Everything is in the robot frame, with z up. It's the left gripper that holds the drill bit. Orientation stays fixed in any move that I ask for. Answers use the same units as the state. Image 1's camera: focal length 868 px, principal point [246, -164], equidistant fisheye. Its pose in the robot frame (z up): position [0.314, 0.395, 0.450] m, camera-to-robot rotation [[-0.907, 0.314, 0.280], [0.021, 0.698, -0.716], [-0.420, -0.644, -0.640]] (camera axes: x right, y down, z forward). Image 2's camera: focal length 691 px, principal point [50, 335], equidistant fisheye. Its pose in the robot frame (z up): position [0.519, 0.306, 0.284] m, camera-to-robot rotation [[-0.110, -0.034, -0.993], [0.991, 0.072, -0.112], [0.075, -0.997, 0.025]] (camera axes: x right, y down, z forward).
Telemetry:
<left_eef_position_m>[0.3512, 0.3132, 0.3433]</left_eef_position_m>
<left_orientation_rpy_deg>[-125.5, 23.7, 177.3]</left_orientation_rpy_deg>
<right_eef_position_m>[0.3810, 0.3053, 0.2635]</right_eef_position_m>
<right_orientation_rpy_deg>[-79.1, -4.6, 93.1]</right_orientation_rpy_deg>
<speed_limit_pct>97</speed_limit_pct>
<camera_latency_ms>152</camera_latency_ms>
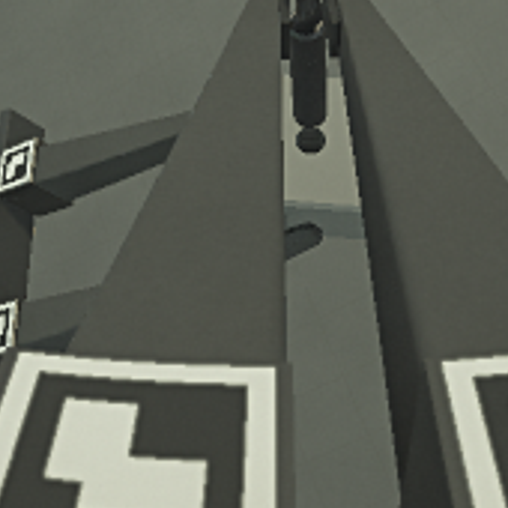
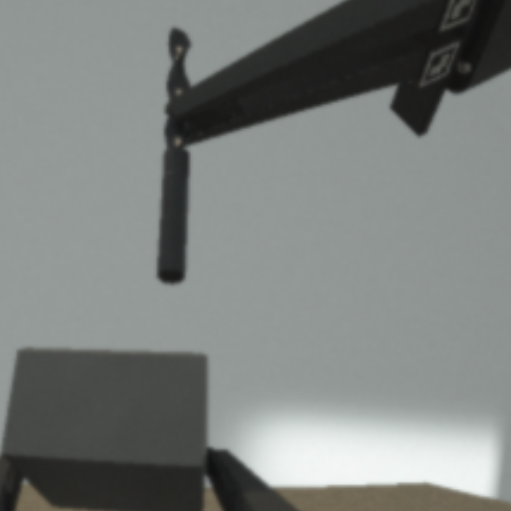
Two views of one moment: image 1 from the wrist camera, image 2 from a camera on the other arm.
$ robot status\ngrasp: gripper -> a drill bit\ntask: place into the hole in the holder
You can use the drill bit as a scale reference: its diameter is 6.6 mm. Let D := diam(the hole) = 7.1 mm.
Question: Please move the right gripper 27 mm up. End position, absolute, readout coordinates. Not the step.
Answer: [0.3810, 0.3053, 0.2905]
